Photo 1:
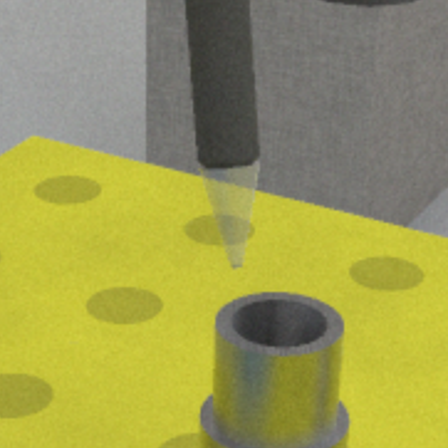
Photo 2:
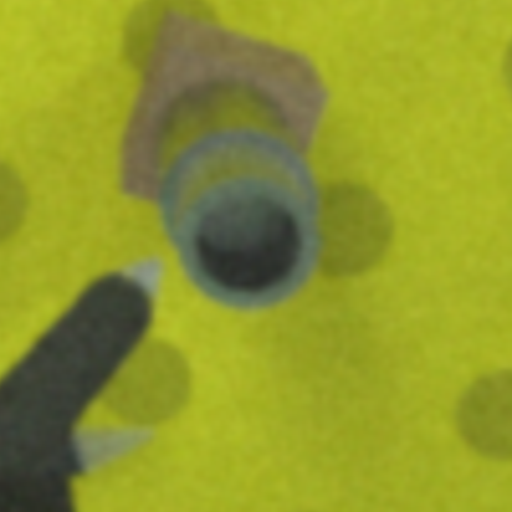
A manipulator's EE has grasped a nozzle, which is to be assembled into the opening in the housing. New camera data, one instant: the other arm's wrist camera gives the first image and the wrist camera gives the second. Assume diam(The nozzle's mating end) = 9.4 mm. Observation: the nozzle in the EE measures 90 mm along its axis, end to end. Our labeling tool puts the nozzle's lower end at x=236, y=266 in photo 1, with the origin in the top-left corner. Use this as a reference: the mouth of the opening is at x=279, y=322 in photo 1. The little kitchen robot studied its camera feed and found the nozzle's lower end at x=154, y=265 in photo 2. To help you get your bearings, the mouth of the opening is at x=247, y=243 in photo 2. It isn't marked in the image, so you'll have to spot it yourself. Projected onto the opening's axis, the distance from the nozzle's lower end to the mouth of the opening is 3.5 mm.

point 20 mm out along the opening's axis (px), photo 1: x=285, y=203
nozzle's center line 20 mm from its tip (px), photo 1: x=227, y=138
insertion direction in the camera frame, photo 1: [0.00, 0.83, 0.55]
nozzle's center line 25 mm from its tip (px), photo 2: x=97, y=332
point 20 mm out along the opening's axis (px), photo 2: x=261, y=298
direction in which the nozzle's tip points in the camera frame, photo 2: [0.41, -0.20, 0.89]
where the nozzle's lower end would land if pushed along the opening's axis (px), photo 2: x=154, y=256
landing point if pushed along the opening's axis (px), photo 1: x=235, y=286
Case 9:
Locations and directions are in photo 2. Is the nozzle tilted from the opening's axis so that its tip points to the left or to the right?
right
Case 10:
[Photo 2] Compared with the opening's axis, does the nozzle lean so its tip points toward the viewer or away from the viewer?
away
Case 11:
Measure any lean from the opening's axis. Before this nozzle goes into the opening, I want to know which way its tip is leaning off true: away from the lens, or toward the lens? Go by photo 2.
Away from the lens
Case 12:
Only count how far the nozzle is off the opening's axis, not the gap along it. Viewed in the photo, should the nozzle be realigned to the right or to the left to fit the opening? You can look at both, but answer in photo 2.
Right
